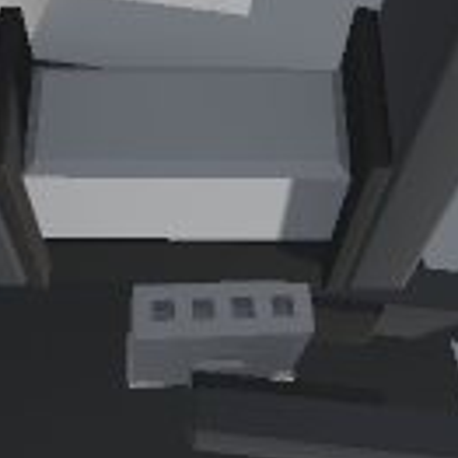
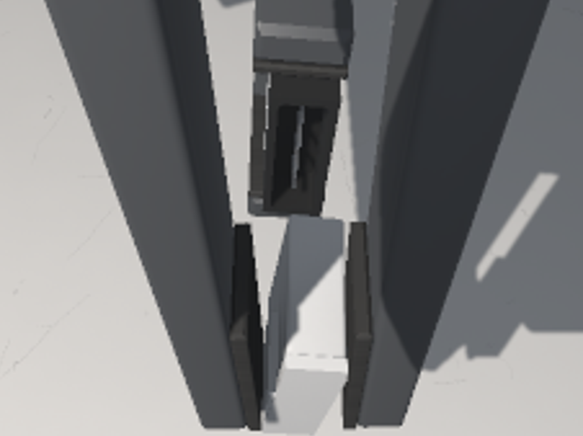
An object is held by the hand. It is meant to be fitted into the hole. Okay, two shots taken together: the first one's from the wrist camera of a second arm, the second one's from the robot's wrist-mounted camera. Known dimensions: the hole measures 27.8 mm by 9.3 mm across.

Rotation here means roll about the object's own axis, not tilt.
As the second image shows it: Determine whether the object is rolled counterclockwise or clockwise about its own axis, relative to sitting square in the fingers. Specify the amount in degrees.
clockwise, 10°
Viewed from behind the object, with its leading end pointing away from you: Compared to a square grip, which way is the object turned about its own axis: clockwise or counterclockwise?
clockwise
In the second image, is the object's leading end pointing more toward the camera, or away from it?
away
